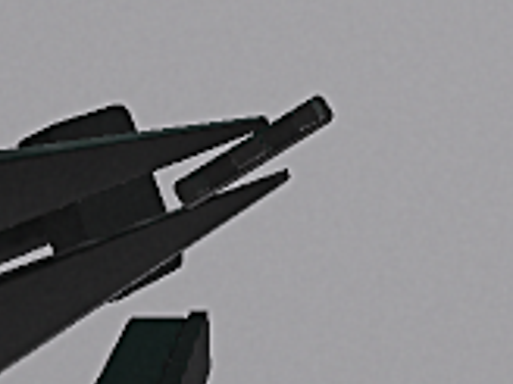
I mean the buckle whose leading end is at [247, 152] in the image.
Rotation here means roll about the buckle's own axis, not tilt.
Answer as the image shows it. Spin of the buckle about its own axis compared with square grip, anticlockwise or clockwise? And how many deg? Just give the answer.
10° anticlockwise
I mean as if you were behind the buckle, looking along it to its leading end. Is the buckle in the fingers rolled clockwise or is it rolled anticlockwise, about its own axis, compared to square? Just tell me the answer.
Clockwise
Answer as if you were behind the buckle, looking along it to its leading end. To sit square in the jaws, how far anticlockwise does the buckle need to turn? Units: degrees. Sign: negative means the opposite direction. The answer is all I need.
10
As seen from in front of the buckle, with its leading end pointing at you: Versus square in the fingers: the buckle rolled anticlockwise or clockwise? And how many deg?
10° anticlockwise
